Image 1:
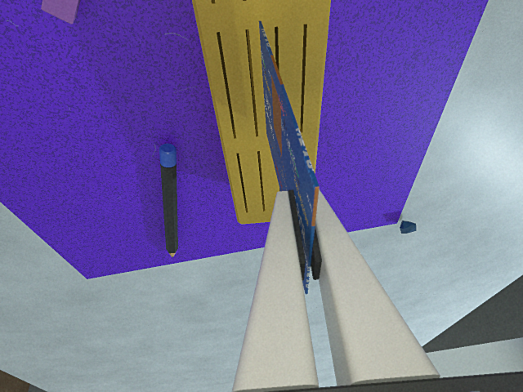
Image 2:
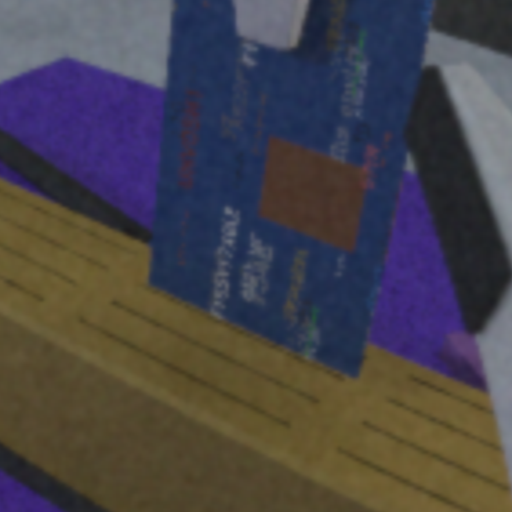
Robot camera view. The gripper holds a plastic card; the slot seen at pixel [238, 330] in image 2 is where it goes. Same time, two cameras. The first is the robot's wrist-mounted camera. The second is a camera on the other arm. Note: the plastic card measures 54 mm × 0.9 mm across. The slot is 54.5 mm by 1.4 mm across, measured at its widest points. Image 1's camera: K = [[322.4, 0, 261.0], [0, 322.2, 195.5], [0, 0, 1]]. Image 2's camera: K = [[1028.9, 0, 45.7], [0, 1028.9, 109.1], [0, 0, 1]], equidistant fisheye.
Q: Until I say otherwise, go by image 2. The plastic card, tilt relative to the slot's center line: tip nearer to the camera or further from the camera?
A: further
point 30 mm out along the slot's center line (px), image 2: (262, 209)
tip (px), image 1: (264, 85)
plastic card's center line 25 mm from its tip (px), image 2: (264, 229)
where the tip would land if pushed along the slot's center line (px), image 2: (244, 347)

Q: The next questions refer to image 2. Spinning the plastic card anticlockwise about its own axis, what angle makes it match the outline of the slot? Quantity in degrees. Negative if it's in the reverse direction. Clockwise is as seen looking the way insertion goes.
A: 0
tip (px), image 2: (248, 330)
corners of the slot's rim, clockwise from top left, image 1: (245, 31), (249, 31), (258, 135), (255, 135)
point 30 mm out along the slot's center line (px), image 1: (255, 131)
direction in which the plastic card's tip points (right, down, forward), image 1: [-0.14, -0.75, 0.64]
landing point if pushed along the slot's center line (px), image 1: (263, 79)

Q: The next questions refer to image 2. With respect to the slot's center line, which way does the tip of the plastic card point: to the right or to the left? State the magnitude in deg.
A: 2 degrees right

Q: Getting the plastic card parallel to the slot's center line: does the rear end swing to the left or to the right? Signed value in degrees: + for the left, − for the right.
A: -2
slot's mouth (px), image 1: (252, 90)

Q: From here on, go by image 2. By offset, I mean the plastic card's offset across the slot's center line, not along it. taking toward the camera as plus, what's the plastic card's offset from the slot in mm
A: +6.8 mm
